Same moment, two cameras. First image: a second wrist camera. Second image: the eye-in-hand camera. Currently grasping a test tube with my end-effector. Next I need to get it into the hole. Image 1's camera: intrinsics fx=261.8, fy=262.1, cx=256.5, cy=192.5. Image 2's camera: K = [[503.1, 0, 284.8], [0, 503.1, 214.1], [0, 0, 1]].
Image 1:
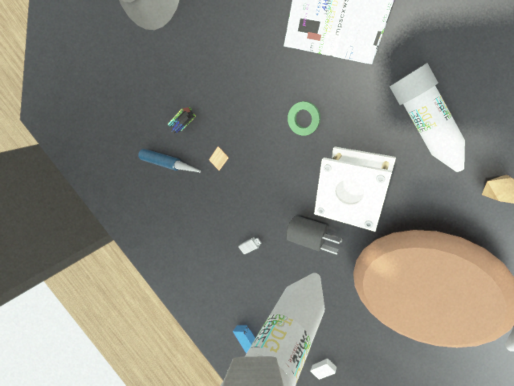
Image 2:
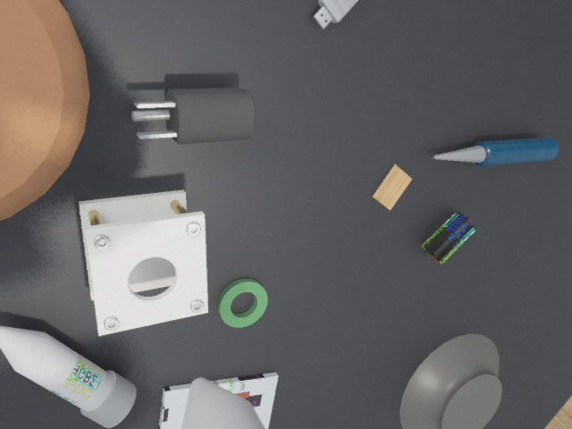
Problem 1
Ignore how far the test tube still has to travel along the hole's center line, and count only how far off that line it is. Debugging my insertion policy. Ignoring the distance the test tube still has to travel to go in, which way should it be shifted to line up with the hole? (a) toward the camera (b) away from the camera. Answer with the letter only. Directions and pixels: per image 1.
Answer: a
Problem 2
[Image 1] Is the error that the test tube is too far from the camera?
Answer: Yes
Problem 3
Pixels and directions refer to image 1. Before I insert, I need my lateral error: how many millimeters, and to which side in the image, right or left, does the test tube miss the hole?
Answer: 6 mm, right
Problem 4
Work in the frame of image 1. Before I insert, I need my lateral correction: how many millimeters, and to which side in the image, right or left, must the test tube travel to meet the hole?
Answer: 6 mm, left
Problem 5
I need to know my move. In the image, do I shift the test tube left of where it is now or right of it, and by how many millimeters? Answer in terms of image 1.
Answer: Left of it, 6 mm
